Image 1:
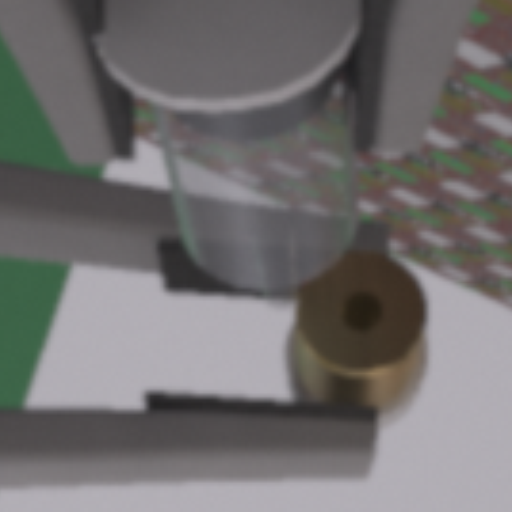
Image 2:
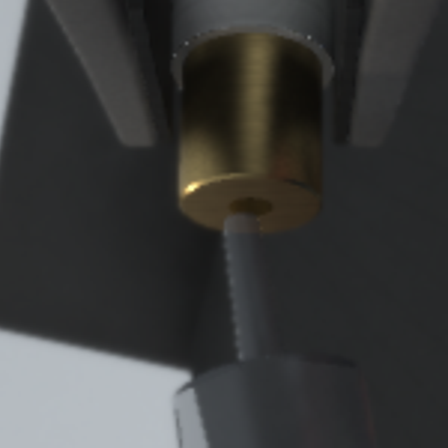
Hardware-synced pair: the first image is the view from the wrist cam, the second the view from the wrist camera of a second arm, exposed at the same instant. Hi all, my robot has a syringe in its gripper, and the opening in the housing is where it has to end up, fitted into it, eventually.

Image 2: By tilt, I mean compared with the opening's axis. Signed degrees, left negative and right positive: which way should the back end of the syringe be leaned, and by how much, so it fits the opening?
-9°

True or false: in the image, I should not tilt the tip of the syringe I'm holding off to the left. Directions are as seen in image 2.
True

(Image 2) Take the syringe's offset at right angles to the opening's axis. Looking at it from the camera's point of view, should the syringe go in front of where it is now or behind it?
behind

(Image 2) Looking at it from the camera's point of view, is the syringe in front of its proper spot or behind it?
front

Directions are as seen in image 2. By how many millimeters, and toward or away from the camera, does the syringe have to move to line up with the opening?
10.6 mm away from the camera.

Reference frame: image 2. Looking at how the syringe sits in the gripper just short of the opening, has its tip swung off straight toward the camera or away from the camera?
Its tip has swung 4° away from the camera.

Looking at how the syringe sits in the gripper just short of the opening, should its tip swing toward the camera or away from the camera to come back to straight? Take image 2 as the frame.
Its tip should swing 4° toward the camera.

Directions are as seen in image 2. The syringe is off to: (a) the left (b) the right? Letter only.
a
